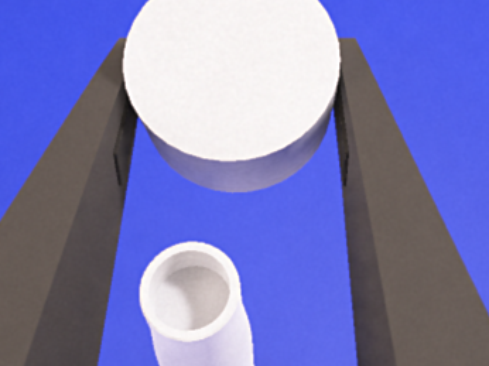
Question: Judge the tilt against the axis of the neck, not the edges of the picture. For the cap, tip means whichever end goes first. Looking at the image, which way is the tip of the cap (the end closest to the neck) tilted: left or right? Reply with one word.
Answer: right
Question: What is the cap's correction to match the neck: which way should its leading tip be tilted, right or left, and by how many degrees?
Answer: Left, 3 degrees
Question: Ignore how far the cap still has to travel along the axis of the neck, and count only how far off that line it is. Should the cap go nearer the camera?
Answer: Yes
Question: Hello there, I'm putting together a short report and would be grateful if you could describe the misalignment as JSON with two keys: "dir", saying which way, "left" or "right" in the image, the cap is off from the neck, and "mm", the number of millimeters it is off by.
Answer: {"dir": "right", "mm": 14.4}
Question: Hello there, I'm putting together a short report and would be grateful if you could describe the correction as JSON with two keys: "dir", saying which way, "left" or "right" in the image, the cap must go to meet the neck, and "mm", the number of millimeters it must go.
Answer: {"dir": "left", "mm": 14.4}
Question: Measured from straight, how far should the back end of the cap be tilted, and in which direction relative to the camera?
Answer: 11°, away from the camera
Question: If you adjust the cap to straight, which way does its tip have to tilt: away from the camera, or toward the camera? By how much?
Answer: Toward the camera, 11 degrees
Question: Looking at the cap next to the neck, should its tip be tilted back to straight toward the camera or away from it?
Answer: Its tip should be tilted back toward the camera.
